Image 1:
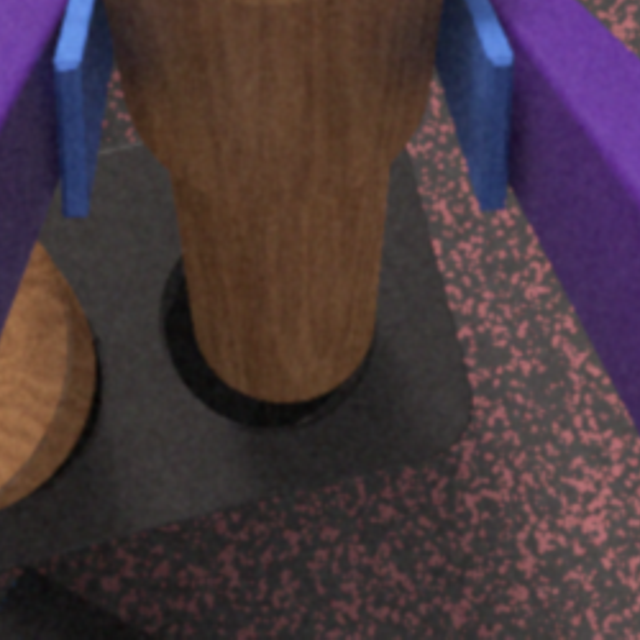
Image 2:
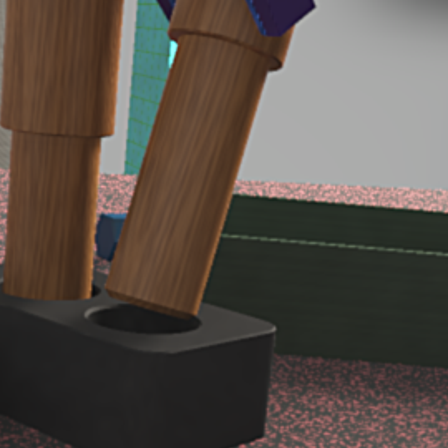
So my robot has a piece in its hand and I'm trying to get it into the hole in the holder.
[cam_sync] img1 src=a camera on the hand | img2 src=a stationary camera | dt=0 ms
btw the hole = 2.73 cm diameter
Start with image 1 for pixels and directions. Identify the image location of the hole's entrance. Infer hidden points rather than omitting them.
[268, 320]
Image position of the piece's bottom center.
[284, 318]
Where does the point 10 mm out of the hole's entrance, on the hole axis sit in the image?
[272, 314]
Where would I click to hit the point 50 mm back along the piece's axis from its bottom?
[278, 139]
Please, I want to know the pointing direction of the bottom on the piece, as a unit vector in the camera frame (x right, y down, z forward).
[0.02, 0.52, 0.85]
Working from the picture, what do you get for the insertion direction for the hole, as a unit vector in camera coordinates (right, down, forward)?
[-0.05, 0.26, 0.97]
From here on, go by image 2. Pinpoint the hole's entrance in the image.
[143, 318]
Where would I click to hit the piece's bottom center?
[148, 308]
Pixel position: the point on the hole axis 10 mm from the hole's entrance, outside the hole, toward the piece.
[146, 278]
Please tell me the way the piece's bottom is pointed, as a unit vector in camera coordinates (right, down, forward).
[-0.28, 0.96, -0.01]
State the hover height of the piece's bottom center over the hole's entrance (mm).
3.1 mm
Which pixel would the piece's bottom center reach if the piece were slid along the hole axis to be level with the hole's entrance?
[147, 320]
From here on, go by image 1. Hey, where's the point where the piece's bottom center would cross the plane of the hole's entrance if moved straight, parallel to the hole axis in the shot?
[282, 320]
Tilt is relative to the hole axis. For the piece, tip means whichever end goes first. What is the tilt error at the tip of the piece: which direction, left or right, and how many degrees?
Right, 4°
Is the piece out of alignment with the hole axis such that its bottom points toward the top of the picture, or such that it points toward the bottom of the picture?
down
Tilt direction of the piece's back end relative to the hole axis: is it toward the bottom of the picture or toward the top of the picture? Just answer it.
up
